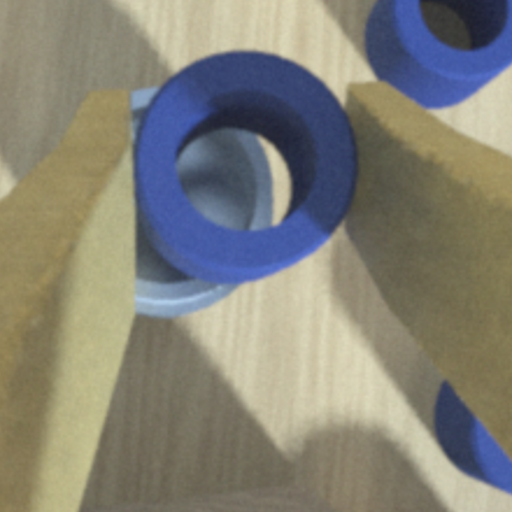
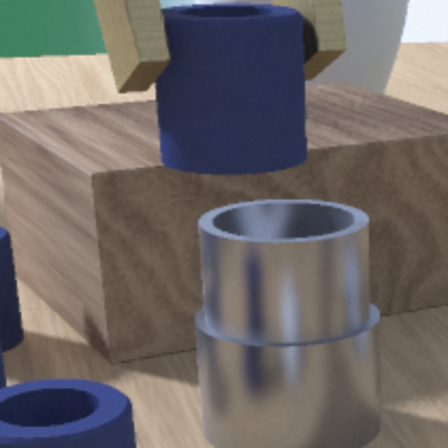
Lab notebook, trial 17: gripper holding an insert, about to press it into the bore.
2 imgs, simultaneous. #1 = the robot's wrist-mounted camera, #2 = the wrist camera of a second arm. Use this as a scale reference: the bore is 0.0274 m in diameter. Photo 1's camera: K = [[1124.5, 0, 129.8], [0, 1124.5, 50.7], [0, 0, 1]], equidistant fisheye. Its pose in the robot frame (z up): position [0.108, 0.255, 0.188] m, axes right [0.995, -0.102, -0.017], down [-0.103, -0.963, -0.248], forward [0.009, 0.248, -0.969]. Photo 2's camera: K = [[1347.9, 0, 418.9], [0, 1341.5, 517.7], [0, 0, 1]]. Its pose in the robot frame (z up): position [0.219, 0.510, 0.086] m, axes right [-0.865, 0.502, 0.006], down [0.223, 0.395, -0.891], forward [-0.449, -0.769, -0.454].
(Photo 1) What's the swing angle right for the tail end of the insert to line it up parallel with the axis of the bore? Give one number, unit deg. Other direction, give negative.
0
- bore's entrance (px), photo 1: (166, 192)
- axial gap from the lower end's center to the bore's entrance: 12.1 mm
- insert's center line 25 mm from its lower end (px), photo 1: (246, 160)
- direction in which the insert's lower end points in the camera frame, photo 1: [0.01, 0.25, 0.97]
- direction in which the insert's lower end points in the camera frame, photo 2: [0.00, 0.89, 0.46]
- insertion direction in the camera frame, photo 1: [0.02, 0.25, 0.97]
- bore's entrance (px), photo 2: (284, 219)
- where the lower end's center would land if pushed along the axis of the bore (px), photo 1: (225, 198)
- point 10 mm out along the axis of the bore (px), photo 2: (281, 167)
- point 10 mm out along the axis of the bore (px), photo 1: (167, 183)
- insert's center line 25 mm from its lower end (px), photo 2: (226, 16)
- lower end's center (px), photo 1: (230, 188)
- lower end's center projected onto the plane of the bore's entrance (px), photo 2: (238, 223)

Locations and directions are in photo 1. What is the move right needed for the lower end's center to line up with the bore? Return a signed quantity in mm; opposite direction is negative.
-8.8

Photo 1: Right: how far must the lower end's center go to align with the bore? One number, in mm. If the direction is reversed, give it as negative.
-8.8

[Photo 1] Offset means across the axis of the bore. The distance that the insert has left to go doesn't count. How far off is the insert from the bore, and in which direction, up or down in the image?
1.0 mm down

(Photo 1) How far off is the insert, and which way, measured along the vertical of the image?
1.0 mm toward the bottom
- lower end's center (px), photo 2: (234, 158)

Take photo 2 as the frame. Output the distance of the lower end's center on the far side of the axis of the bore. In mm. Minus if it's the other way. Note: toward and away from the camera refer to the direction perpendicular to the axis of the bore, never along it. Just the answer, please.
-1.7

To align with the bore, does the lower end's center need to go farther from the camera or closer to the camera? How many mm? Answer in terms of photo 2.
farther, 1.7 mm
